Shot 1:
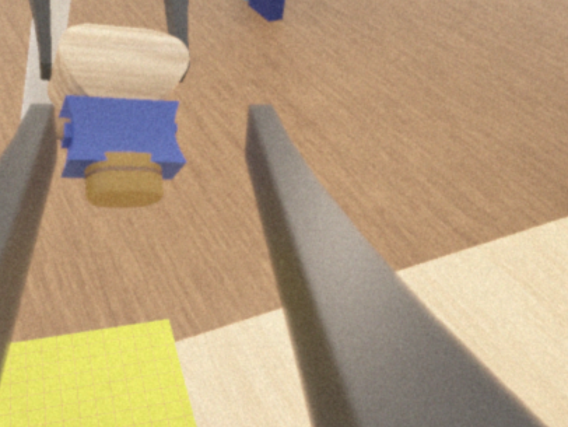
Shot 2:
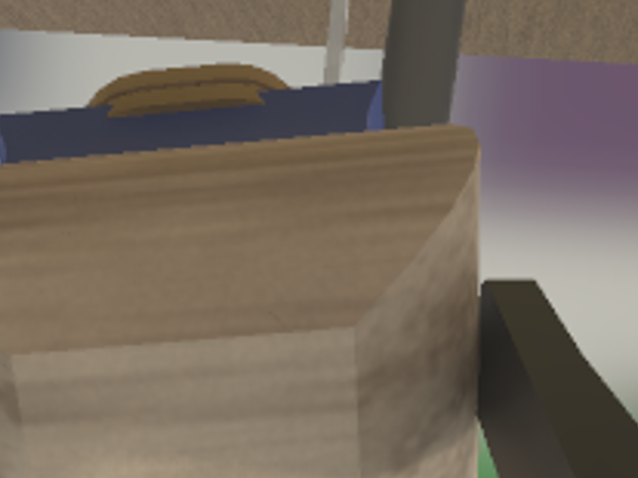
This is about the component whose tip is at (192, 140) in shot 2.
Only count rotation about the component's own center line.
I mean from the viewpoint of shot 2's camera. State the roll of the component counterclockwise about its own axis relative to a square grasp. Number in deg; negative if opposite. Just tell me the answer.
5
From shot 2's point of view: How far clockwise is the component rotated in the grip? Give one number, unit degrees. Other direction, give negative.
-5
